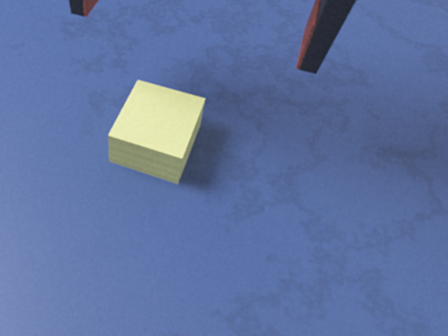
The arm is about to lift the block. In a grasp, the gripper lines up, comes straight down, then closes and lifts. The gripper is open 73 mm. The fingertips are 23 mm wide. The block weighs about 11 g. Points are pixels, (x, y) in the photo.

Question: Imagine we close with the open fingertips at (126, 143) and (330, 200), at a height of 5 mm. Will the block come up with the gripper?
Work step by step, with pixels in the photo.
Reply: Way in: a finger hits the block at (136, 104).
Answer: No
